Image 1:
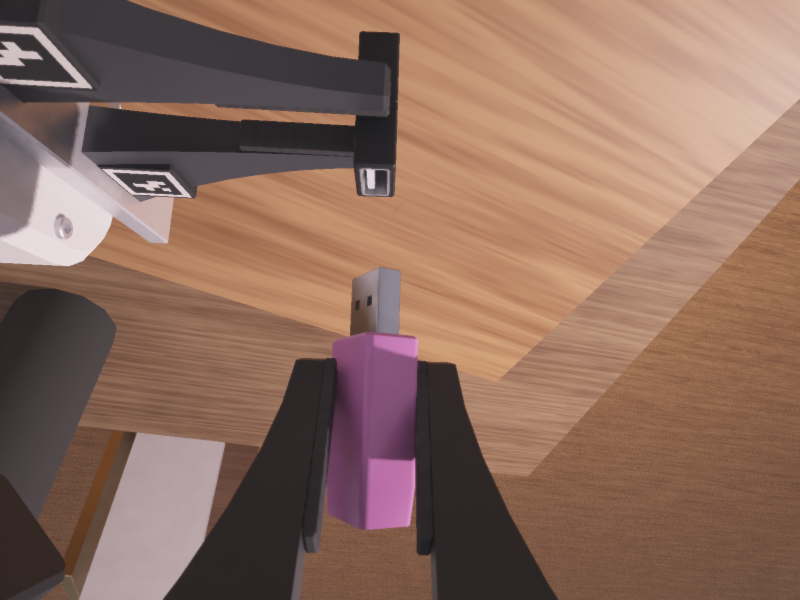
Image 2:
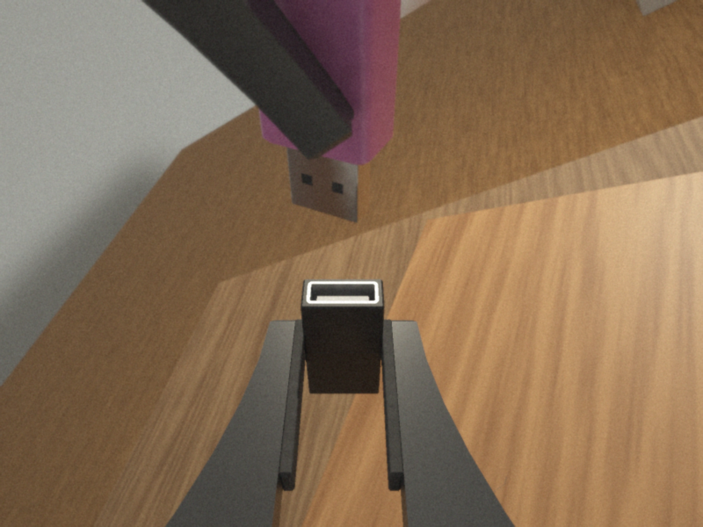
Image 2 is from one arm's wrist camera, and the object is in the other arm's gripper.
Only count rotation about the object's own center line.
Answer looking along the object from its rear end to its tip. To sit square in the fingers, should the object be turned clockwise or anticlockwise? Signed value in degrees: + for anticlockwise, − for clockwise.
27
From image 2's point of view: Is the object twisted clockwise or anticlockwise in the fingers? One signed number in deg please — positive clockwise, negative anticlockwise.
27
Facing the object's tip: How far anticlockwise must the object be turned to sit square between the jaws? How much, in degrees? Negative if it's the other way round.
-27
